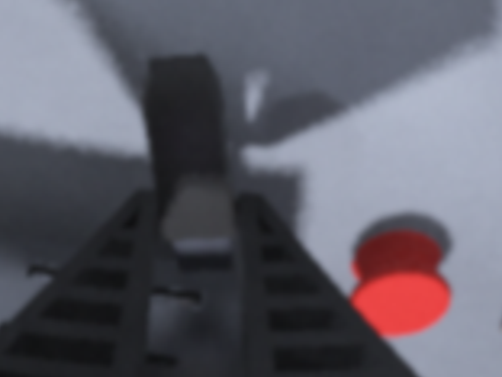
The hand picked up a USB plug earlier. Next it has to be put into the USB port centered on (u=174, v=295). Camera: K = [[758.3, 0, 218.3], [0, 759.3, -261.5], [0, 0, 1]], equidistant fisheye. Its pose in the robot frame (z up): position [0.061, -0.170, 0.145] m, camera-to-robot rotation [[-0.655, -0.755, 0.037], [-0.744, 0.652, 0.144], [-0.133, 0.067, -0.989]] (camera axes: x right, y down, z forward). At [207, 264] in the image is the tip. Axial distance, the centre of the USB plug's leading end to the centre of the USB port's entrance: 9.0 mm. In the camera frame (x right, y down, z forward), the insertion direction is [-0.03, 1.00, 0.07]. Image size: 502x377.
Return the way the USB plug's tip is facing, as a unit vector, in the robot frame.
[-0.80, 0.59, -0.07]
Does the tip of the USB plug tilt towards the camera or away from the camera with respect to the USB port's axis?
away
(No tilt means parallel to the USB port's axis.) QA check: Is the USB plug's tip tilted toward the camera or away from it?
The tip is tilted 3° away from the camera.
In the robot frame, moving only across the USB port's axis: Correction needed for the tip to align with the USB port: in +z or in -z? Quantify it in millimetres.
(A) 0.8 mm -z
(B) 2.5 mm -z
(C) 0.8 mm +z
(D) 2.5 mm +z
D
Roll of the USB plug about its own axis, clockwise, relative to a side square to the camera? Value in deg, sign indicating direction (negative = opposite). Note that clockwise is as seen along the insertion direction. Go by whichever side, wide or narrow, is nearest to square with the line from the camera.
+6
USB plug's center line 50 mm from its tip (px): [179, 81]
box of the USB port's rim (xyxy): [144, 284, 203, 306]
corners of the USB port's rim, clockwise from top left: [148, 284], [203, 291], [200, 306], [144, 298]
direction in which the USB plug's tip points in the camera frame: [0.09, 0.99, 0.12]
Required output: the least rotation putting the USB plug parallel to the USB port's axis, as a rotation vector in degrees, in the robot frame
[3, 3, -6]
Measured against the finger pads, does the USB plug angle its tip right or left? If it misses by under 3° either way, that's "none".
right
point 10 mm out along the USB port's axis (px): [174, 265]
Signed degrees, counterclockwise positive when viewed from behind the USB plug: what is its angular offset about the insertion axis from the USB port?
+8
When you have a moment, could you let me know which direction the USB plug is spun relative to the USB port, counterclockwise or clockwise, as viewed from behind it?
Counterclockwise
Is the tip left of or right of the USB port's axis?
right
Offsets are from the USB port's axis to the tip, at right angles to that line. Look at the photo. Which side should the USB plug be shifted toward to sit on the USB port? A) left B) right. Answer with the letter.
A
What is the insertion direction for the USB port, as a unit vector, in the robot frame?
[-0.73, 0.68, 0.00]
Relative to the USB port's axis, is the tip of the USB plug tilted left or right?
right
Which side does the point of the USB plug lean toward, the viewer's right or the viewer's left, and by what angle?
The viewer's right, 7°
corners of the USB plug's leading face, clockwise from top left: [179, 258], [234, 255], [235, 270], [178, 273]
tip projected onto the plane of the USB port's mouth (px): [206, 292]
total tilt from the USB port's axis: 8°
